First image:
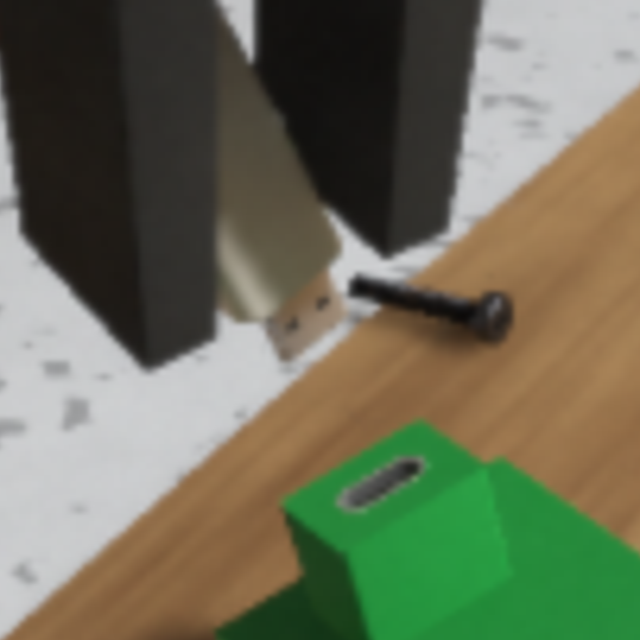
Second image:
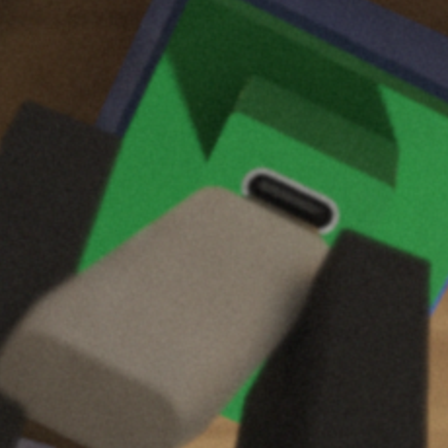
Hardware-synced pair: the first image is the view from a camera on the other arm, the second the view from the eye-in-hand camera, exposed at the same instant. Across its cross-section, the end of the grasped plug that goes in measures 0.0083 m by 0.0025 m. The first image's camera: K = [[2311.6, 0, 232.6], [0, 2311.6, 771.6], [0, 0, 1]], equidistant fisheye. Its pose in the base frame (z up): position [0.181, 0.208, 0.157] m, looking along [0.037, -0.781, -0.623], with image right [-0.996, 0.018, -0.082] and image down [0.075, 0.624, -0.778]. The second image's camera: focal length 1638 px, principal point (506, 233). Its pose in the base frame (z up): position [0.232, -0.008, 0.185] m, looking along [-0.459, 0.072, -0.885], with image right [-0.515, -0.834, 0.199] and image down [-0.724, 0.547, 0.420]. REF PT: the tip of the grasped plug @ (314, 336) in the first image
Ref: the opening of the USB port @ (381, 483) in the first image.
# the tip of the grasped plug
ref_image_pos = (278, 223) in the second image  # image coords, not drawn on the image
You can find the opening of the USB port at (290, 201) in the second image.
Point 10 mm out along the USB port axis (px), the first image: (359, 401)
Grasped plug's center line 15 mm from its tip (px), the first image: (249, 214)
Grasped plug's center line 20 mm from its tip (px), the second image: (213, 283)
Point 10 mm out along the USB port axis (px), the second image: (279, 237)
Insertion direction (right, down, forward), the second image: [-0.03, -0.34, 0.94]
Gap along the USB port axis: 16.5 mm
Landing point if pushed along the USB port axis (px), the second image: (297, 165)
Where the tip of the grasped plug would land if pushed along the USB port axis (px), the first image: (353, 473)
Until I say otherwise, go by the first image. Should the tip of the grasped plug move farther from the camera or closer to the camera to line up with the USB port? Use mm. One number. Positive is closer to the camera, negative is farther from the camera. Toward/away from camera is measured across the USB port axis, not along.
2.8
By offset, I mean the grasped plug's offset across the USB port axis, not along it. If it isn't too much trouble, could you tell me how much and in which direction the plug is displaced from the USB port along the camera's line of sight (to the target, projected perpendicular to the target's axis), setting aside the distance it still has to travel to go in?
2.8 mm away from the camera
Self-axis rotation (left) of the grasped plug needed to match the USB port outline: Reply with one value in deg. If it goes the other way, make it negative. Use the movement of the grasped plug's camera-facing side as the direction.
2
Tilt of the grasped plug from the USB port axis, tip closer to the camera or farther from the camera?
Farther
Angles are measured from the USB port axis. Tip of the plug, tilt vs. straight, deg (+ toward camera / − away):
-2°
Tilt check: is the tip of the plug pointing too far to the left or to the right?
right
